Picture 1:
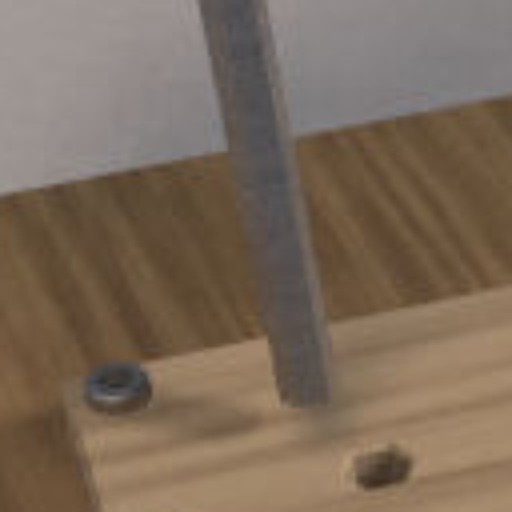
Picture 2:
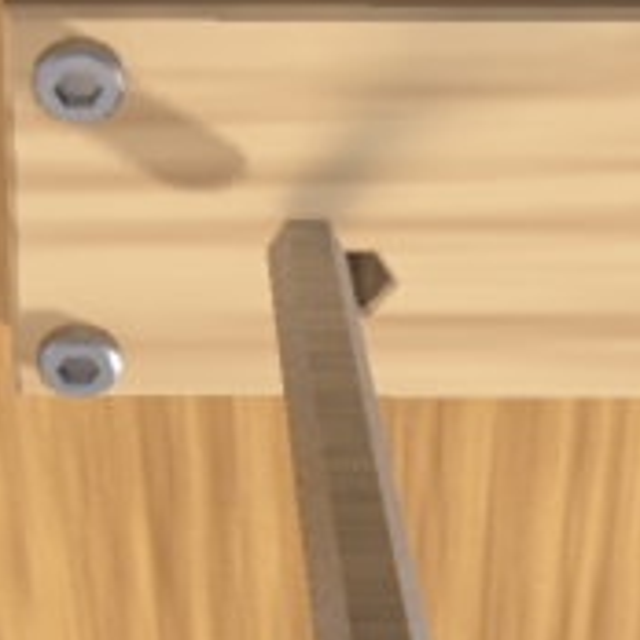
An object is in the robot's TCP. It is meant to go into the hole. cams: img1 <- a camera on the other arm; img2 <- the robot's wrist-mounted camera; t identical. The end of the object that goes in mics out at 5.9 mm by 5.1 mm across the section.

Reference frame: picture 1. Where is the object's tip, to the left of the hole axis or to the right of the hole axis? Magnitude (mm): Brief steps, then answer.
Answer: Tip at (310, 398), hole at (378, 465)
Gap along the axis ≈ 4.0 mm
Pushed straight in, it lands at (314, 433)
Its miss has a component of 59.7 px to the left
Scale that way ≈ 10.42 px/mm
Offset = 59.7 / 10.42 = 5.7 mm
Answer: left, 5.7 mm
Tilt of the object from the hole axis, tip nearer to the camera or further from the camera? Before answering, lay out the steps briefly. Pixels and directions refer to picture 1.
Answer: If it were straight, the object would be seen about 56° from end-on
It's seen about 69° from end-on
Its tail end leans 69 - 56 = 13° further from the camera, so its tip points nearer to the camera
Answer: nearer
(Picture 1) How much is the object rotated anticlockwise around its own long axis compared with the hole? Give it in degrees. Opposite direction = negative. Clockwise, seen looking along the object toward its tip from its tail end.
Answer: 0
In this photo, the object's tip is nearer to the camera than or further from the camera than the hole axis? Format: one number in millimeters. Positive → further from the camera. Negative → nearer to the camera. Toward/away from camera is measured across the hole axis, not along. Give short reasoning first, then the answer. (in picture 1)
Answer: Picture 1: tip at (310, 398), hole at (378, 465)
Picture 2: tip at (305, 248), hole at (350, 283)
Let g be the gap along the axis, d the offset away from picture 1's camera, and s the offset to the right in picture 1
s ≈ -5.7 mm
In picture 1 it looks 6.8 mm out along the axis: 0.81 g + 0.59 d + 0.01 s = 6.8
In picture 2 it looks -3.1 mm out along the axis: 0.67 g - 0.68 d + 0.29 s = -3.1
Solving: g = 4.0 mm, d = 6.1 mm
Answer: 6.1
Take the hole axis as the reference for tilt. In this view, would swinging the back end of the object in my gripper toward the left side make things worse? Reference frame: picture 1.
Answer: Yes
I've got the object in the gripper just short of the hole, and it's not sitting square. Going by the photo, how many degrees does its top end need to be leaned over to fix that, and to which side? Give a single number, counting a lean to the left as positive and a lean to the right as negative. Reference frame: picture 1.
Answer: -5°
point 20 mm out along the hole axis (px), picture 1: (361, 279)
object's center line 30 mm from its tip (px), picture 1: (246, 75)
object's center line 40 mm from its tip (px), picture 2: (361, 583)
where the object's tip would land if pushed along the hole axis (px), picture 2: (299, 213)
